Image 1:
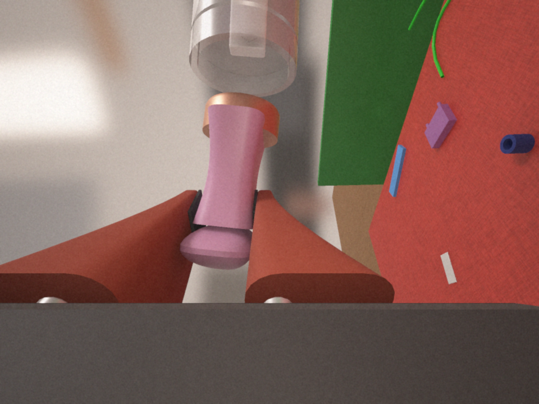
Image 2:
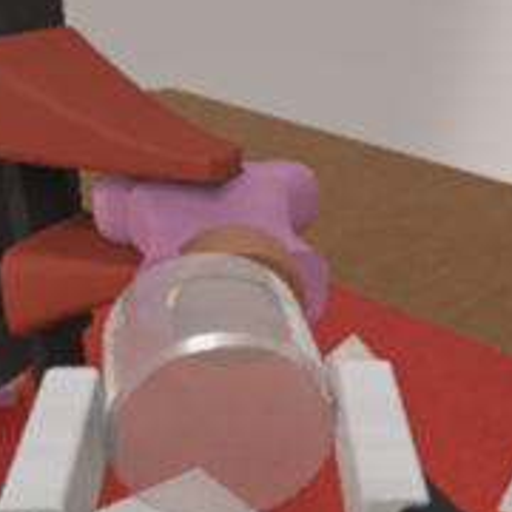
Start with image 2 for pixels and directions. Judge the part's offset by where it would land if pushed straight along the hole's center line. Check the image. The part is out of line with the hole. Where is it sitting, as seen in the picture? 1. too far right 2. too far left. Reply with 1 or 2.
1
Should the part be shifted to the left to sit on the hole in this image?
Yes
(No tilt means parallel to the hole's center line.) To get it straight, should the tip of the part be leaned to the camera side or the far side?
Lean it 3° to the camera side.
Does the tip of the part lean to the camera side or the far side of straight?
It leans to the far side, by 3°.
